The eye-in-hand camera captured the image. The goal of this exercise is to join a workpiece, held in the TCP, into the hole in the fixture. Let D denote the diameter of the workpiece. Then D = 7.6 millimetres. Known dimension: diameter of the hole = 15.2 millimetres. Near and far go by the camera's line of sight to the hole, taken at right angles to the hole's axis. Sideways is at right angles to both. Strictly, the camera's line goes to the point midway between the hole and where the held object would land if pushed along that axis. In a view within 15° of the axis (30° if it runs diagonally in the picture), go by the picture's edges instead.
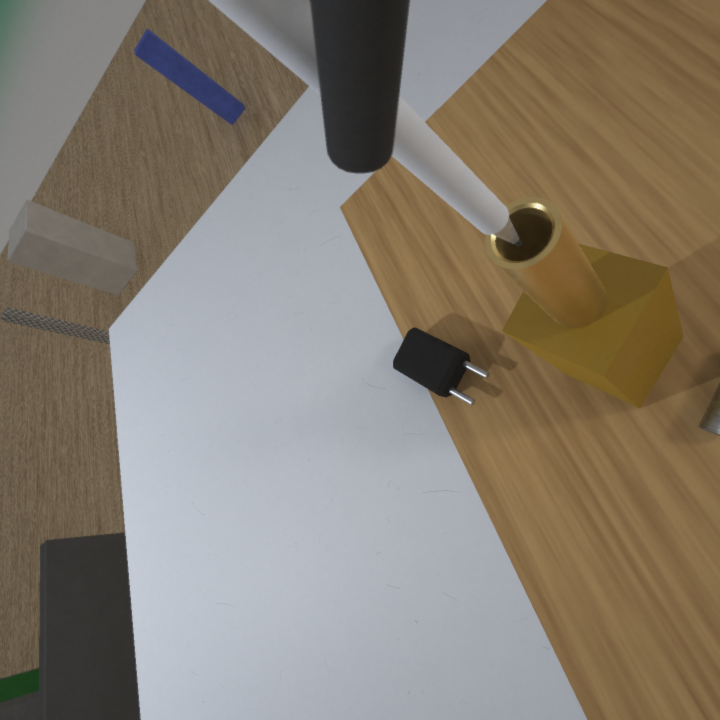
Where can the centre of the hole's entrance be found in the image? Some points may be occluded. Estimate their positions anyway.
(521, 233)
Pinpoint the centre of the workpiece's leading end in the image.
(520, 245)
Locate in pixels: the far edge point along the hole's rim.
(506, 215)
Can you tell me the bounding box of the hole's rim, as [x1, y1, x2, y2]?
[494, 206, 551, 259]
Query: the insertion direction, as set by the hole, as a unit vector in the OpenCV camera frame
[0.61, 0.20, 0.77]
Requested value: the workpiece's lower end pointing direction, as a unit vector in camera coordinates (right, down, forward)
[0.64, 0.15, 0.75]
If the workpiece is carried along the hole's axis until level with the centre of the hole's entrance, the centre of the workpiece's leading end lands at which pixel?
(521, 245)
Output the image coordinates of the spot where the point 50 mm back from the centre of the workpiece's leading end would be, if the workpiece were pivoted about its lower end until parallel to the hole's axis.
(427, 135)
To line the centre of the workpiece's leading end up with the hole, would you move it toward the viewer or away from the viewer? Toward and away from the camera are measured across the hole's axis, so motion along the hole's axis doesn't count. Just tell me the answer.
Away
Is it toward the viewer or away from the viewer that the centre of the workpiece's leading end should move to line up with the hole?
Away
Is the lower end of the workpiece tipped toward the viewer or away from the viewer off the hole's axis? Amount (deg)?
Away, 1°
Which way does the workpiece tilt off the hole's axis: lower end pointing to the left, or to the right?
Right
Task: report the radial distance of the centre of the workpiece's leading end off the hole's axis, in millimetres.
4 mm
